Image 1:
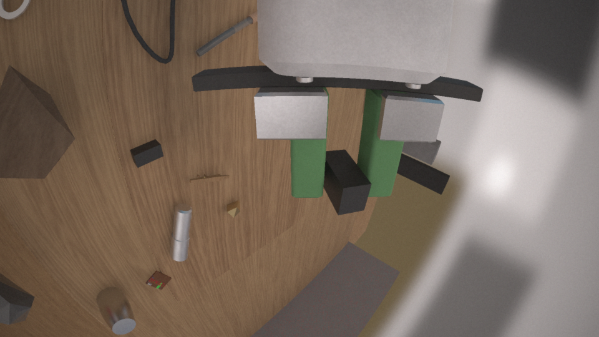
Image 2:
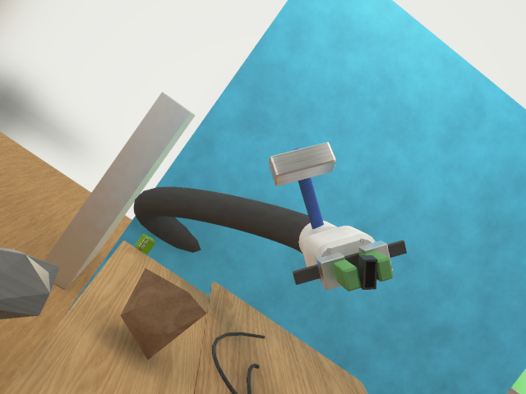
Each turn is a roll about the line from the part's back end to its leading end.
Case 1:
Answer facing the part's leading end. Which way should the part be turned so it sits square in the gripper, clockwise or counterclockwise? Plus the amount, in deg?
Counterclockwise, 14°
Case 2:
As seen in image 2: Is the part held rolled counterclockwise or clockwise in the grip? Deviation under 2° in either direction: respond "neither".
Clockwise
